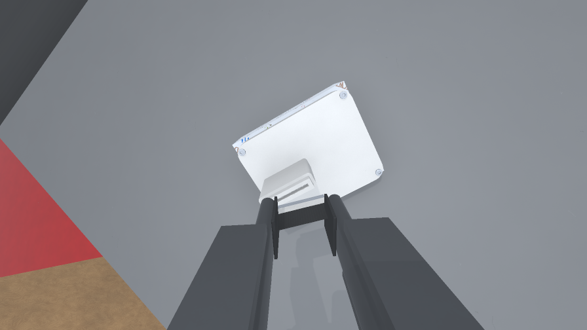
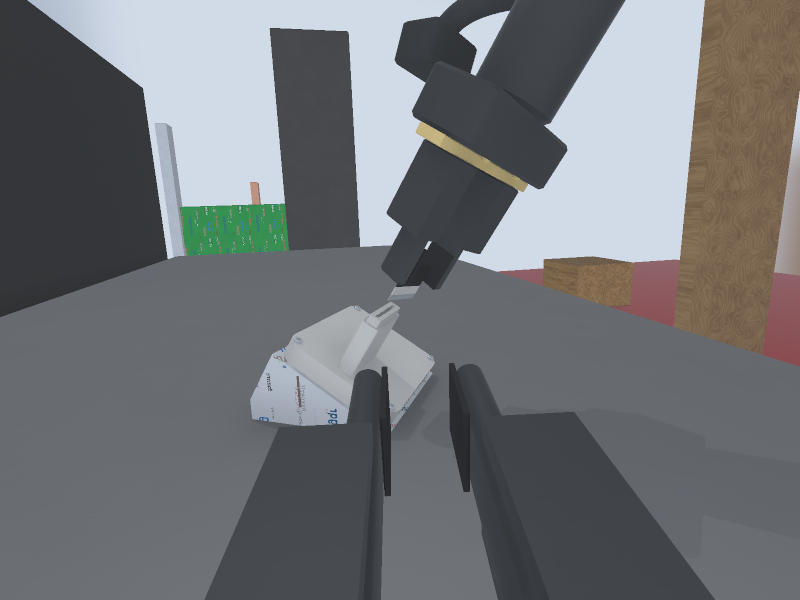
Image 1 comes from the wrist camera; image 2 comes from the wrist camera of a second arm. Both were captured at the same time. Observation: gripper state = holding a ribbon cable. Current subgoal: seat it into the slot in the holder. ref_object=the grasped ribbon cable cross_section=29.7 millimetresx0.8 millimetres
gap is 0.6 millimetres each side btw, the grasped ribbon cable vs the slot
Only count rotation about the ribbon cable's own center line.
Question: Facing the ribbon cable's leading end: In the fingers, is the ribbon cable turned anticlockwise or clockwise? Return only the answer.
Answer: clockwise
